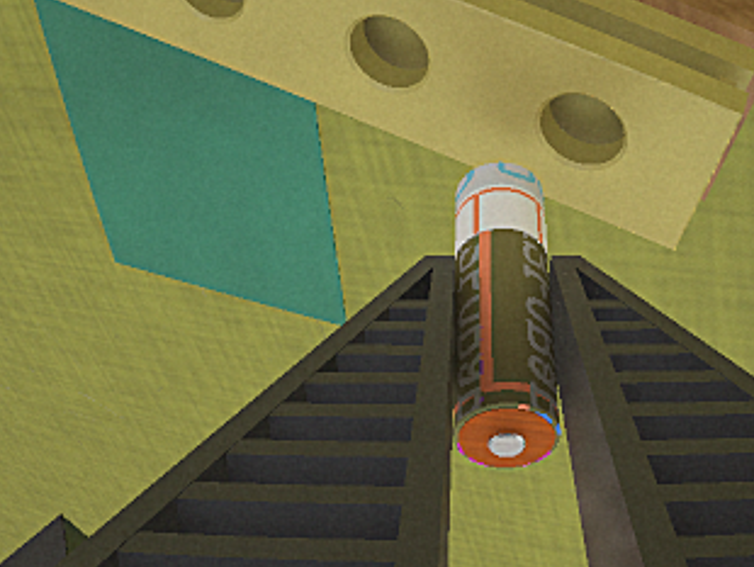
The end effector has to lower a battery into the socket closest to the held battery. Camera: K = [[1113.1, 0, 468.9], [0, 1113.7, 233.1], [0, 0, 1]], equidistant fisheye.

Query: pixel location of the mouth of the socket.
[580, 132]
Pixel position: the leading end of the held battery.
[499, 194]
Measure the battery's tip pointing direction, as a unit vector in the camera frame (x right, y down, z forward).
[0.00, -0.67, 0.74]
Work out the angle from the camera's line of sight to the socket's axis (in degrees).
40°
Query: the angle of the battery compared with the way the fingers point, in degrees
27°
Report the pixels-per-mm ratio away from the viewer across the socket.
4.3
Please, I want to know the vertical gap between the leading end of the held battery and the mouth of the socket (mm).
20 mm
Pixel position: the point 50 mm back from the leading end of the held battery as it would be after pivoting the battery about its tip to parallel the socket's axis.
[380, 428]
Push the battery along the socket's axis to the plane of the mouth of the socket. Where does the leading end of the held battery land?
[535, 124]
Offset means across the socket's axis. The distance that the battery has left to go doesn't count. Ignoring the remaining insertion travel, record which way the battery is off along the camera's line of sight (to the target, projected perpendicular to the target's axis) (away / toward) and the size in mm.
Away, 3 mm
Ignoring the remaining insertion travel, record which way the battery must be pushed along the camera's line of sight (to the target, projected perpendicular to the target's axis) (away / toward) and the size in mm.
Toward, 3 mm
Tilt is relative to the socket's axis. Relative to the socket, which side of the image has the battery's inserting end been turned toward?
Left
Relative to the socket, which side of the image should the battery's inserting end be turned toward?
Right
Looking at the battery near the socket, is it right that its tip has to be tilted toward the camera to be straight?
Yes
